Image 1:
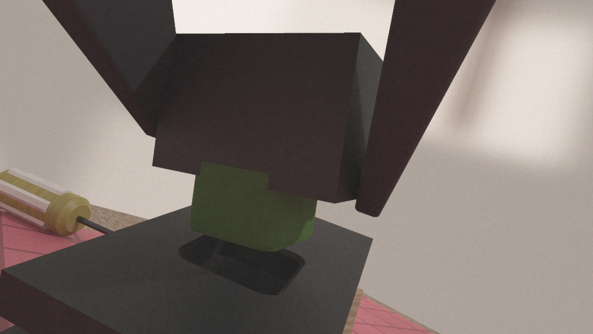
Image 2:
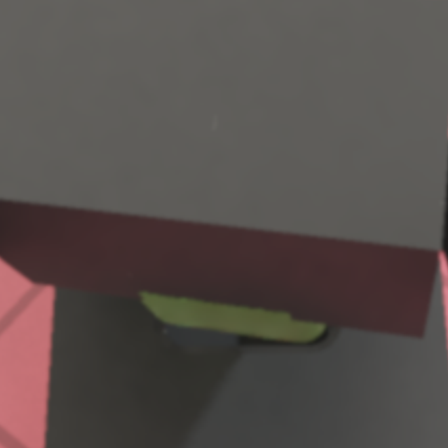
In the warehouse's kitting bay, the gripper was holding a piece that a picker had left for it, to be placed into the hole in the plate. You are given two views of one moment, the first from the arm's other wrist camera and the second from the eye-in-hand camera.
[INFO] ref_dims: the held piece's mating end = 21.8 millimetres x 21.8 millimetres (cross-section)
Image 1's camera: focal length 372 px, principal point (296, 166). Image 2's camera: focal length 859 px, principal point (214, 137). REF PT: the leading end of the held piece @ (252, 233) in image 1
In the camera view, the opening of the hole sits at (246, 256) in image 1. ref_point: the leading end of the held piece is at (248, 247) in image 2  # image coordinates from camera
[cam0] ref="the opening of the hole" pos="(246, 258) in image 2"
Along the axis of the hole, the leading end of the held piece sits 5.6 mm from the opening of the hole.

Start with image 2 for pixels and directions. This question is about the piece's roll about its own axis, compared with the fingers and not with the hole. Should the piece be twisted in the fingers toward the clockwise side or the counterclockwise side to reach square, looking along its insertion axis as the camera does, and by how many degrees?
the counterclockwise side, 10 degrees
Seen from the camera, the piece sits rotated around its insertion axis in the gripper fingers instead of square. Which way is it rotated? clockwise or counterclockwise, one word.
clockwise
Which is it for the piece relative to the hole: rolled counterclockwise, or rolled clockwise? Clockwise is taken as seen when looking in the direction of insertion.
clockwise
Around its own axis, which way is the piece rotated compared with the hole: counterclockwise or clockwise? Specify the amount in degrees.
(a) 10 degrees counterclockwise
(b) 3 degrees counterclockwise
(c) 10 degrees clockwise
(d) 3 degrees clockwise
c
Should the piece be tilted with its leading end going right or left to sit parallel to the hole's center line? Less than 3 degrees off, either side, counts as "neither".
left
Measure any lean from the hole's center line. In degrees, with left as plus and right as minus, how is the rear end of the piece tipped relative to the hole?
+10°
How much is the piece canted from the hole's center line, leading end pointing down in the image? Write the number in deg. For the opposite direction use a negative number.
5
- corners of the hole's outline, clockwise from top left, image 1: (175, 252), (226, 226), (304, 258), (273, 296)
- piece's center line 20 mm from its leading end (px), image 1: (265, 144)
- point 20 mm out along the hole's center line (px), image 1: (269, 172)
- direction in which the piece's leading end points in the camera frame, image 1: [-0.15, 0.99, 0.04]
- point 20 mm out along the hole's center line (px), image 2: (252, 218)
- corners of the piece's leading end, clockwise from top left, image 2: (184, 163), (342, 179), (320, 342), (152, 318)
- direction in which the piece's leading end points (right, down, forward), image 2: [0.17, 0.43, 0.89]
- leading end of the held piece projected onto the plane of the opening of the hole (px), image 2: (247, 257)
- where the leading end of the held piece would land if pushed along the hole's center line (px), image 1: (246, 255)
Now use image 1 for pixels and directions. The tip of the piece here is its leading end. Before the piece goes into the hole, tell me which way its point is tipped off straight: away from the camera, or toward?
Toward
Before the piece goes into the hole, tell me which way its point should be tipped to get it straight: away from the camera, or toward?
Away
